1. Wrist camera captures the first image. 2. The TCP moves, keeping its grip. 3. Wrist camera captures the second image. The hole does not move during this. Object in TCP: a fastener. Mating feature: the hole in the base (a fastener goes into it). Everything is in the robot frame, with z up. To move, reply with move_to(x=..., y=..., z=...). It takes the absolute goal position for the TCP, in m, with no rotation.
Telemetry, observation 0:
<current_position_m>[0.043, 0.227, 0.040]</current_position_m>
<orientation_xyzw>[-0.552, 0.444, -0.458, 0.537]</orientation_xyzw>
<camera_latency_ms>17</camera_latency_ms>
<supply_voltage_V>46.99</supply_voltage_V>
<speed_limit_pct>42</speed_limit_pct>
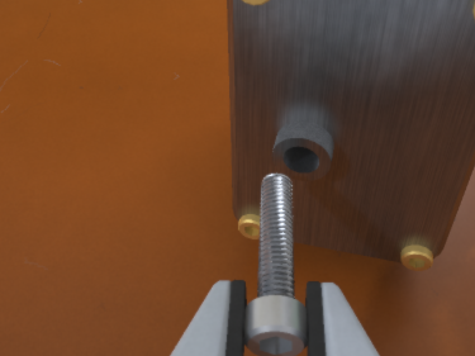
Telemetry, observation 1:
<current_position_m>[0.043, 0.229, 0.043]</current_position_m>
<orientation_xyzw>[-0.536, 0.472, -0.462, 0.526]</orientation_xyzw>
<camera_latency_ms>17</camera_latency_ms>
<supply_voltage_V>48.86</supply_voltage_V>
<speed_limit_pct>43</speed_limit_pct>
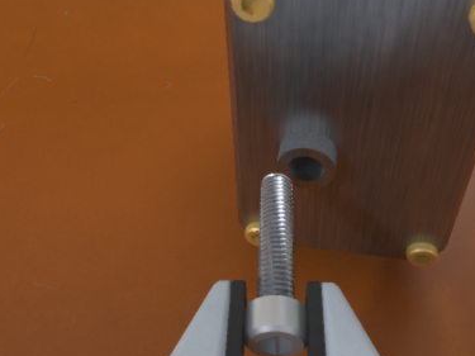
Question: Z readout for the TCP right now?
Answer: 0.043
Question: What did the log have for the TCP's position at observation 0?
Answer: [0.043, 0.227, 0.040]
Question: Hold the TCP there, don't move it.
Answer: move_to(x=0.043, y=0.229, z=0.043)
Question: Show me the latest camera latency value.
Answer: 17 ms
